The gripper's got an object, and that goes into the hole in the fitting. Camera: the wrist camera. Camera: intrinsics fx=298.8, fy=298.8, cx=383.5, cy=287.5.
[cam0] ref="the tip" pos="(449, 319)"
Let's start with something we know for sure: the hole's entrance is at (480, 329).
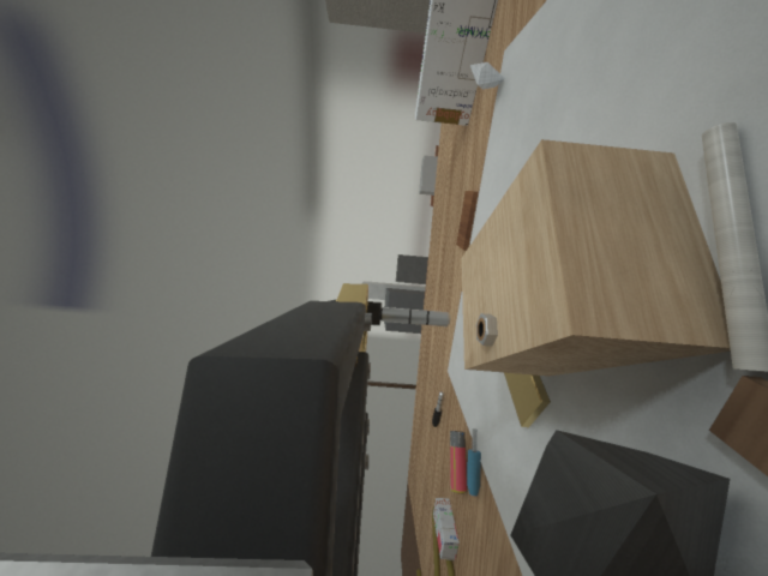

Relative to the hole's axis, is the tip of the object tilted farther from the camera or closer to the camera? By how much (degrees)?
7.7 degrees closer
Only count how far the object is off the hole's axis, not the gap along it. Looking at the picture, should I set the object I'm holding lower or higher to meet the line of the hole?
lower
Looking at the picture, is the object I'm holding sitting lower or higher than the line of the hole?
higher
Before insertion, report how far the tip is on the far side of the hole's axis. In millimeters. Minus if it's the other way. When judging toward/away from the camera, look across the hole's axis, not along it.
-2.2
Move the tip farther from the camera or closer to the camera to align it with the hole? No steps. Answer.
Farther
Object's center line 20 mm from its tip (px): (403, 315)
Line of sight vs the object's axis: 83.2 degrees
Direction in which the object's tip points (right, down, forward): [0.99, 0.07, -0.10]
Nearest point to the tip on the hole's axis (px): (448, 326)
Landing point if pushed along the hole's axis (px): (483, 322)
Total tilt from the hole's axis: 7.7 degrees
